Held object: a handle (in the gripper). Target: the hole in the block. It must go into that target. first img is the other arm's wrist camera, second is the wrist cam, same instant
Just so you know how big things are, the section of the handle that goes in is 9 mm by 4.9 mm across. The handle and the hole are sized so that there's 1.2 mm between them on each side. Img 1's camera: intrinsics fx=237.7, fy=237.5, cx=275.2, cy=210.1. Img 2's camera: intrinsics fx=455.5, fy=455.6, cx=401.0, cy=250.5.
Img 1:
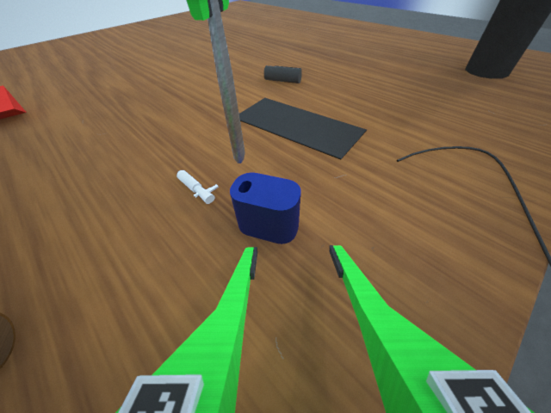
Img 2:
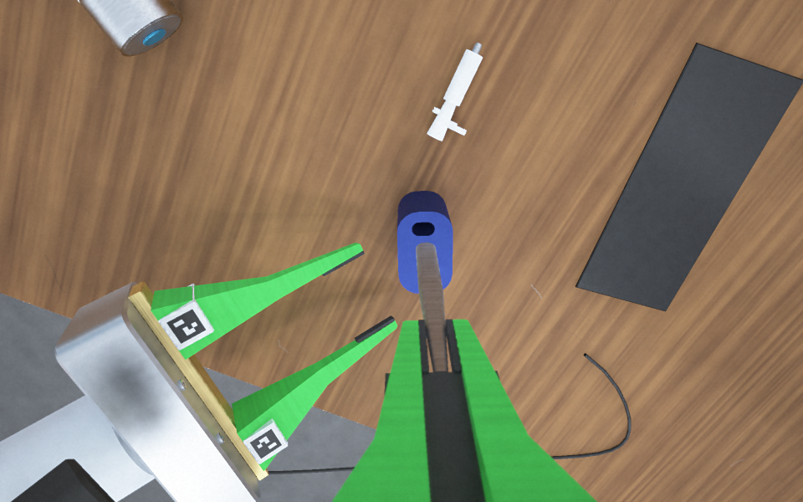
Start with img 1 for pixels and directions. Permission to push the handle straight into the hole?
Yes. It's lined up and straight, so push it straight in.
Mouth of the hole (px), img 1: (245, 186)
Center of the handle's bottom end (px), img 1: (240, 160)
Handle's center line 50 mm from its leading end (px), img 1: (223, 66)
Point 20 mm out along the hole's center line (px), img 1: (240, 162)
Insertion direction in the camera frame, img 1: [0.03, 0.65, 0.76]
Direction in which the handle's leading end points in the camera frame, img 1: [0.03, 0.65, 0.76]
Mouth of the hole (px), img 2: (423, 229)
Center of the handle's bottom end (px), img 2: (425, 245)
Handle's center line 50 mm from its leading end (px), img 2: (431, 299)
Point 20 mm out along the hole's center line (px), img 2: (425, 244)
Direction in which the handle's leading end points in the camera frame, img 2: [0.00, -0.39, 0.92]
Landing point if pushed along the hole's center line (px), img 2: (423, 229)
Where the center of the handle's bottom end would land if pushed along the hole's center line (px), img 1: (245, 186)
